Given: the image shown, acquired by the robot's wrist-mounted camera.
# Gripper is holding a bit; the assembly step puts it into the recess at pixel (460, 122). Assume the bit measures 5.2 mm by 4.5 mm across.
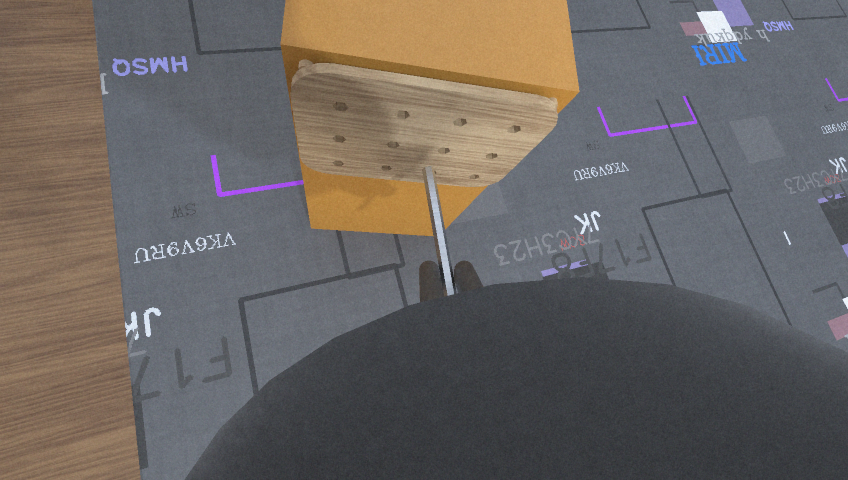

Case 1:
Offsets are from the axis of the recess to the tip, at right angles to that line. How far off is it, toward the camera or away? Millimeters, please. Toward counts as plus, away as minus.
-18.1 mm
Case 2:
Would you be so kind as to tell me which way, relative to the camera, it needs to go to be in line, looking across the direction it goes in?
Toward the camera
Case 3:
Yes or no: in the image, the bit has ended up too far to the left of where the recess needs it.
Yes
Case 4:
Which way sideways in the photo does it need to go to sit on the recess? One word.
right
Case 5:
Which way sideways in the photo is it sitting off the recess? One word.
left
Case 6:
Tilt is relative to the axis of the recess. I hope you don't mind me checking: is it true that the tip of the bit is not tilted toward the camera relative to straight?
No
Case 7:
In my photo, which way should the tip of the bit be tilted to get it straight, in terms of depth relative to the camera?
Away from the camera
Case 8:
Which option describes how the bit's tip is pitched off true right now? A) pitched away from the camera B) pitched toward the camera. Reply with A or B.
B
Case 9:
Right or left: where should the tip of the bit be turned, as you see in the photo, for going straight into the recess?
right
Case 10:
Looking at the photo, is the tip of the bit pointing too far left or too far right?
It's pointing too far left.
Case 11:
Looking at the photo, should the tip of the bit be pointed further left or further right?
It should be pointed further right.
